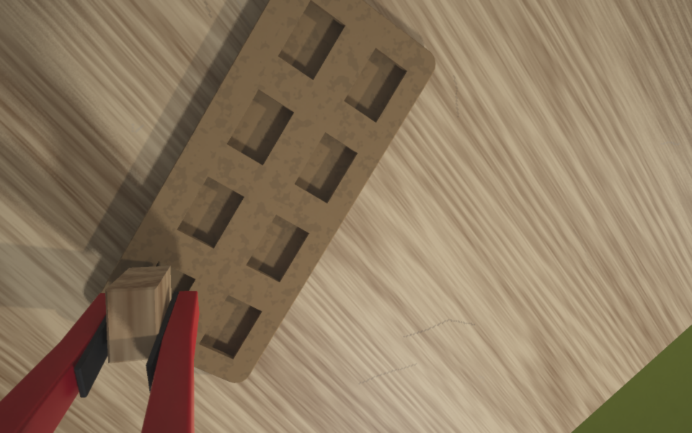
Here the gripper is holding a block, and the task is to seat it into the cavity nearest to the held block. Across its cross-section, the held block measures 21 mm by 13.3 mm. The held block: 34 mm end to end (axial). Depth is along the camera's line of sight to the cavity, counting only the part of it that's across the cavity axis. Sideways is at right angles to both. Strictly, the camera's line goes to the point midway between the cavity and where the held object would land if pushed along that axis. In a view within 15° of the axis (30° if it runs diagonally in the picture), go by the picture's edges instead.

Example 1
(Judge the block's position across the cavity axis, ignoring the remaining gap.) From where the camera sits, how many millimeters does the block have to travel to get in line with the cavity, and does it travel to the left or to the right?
3.3 mm, to the right
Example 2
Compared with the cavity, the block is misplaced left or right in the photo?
Left
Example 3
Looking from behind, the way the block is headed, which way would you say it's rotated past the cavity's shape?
Counterclockwise.
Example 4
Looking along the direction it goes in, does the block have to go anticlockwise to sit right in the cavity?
No
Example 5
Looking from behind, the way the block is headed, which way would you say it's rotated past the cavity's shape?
Counterclockwise.
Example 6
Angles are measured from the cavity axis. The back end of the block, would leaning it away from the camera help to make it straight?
Yes
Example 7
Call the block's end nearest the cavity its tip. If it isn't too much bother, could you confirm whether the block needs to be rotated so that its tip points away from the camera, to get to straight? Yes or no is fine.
No
